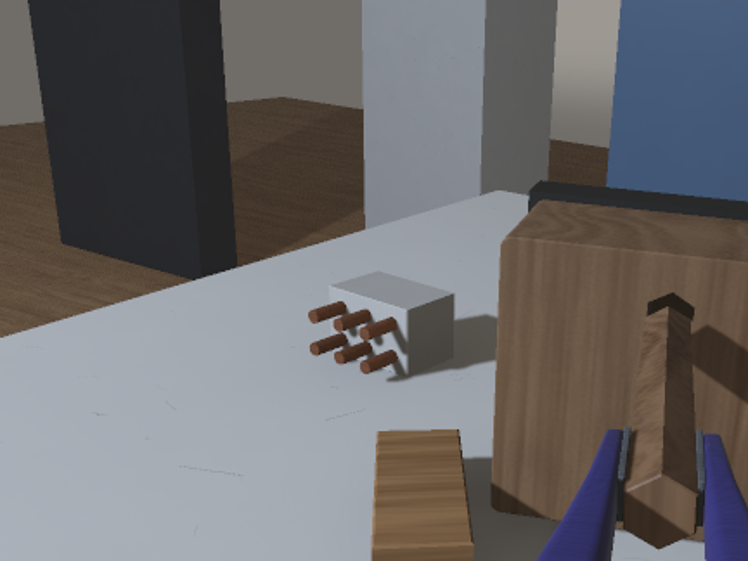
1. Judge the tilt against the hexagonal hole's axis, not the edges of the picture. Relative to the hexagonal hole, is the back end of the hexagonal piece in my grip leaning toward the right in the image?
Yes
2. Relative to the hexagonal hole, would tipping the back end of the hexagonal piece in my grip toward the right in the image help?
No
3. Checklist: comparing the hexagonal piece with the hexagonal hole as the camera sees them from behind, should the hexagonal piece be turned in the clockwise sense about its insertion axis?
Yes
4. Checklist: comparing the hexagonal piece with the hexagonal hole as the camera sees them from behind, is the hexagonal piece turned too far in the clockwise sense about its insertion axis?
No
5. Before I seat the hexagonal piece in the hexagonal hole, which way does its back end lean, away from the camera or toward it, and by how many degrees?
Toward the camera, by 4 degrees.
